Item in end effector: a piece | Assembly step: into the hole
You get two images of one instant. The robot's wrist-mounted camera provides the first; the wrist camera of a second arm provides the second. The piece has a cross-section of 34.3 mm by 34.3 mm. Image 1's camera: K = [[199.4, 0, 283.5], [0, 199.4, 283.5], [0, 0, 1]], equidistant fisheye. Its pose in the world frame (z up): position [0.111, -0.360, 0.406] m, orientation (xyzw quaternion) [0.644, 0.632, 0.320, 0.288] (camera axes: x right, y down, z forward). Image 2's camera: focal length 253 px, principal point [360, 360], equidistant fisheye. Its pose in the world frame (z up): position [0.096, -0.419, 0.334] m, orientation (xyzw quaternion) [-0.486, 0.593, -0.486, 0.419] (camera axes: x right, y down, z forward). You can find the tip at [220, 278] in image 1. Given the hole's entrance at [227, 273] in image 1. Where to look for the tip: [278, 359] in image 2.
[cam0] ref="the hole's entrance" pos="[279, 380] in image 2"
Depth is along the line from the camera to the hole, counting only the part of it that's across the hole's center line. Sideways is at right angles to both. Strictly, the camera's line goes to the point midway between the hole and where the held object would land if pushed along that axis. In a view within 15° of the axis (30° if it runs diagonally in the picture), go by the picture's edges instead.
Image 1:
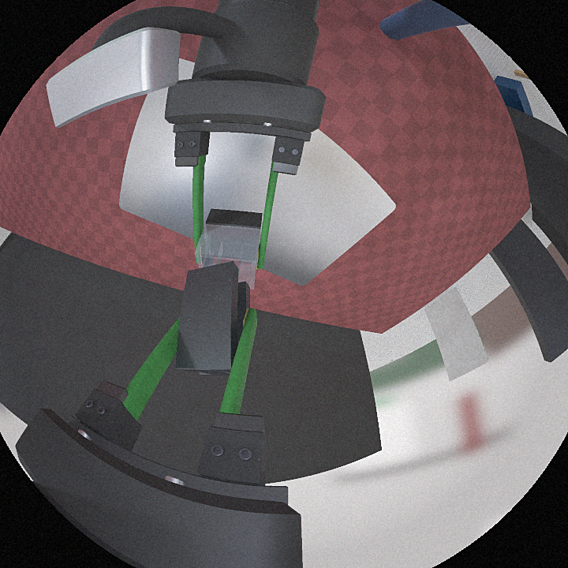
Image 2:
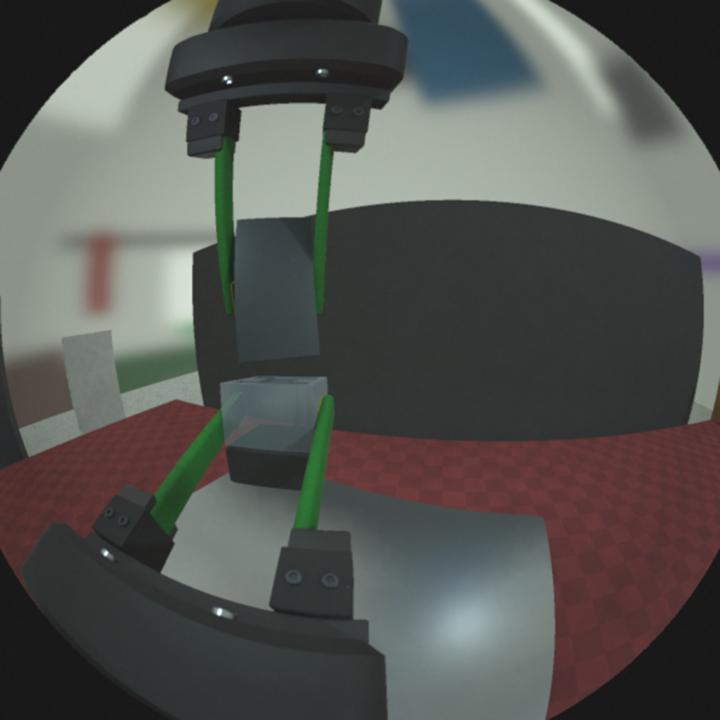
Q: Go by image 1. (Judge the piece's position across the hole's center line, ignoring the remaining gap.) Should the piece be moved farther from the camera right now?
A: Yes
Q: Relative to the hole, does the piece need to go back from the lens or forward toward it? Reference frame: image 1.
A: Back from the lens, 8.1 mm.
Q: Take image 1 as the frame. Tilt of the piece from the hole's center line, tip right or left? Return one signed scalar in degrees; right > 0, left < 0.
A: -4.9
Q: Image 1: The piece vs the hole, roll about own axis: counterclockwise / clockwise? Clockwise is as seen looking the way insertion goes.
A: counterclockwise
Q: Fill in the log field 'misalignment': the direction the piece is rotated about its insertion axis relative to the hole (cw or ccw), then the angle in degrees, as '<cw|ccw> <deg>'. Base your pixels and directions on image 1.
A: ccw 19.7
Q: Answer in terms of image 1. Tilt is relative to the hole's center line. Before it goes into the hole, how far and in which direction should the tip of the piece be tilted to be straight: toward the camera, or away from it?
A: 3.1° toward the camera
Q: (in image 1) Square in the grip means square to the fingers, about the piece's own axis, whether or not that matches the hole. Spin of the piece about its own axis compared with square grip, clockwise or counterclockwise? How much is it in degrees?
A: counterclockwise, 9.8°
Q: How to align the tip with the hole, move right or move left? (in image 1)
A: right
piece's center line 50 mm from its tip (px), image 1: [216, 348]
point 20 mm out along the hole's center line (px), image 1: [223, 296]
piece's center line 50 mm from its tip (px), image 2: [272, 260]
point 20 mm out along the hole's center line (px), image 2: [279, 341]
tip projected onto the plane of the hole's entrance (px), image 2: [279, 381]
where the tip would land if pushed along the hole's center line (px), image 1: [222, 266]
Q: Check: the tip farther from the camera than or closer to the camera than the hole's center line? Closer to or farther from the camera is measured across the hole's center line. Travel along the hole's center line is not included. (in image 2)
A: closer
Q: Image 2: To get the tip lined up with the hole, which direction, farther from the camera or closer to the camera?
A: farther
